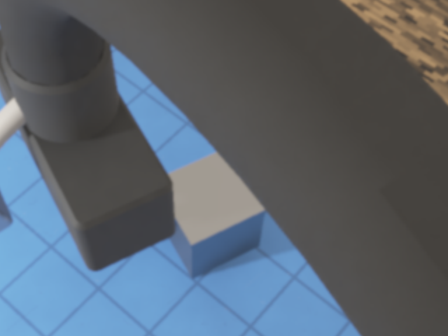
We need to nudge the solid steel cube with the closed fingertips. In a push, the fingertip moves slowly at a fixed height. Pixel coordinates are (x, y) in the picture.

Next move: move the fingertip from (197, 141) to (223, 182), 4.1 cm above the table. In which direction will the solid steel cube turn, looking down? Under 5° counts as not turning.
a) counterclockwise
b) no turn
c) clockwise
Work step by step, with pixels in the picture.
In the picture, it goes mostly down.
The center of mass is at (208, 214). Projected to the push's height, it's at (208, 207).
The push's line passes right of the center of mass.
Pushing down, right of the center of mass, turns it clockwise.
Answer: c
